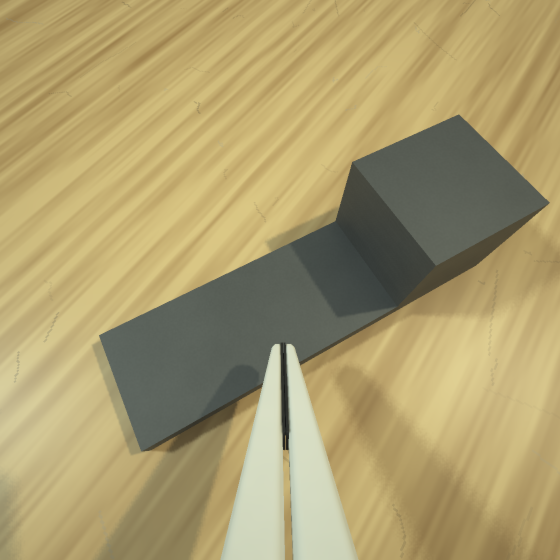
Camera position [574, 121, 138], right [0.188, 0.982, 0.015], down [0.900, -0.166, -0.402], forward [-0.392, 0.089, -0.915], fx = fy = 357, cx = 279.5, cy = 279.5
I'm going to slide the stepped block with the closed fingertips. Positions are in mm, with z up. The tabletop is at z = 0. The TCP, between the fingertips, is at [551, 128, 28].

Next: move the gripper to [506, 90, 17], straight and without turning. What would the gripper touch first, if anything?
Nothing
